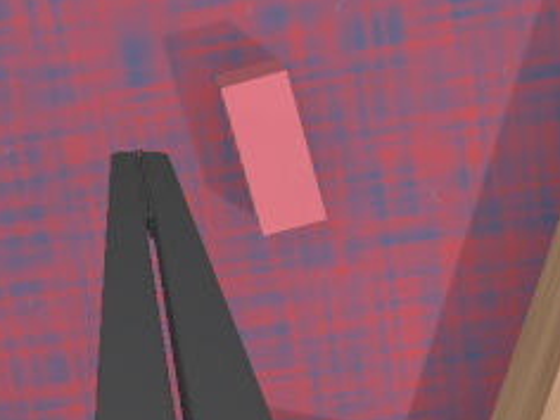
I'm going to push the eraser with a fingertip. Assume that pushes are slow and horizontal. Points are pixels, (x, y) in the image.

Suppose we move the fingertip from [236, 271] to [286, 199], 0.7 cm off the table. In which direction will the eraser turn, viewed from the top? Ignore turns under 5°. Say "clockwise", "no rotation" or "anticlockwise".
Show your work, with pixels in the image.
In the image, it goes mostly up.
The center of mass is at [270, 146].
The push's line passes right of the center of mass.
Pushing up, right of the center of mass, turns it counterclockwise.
Answer: anticlockwise
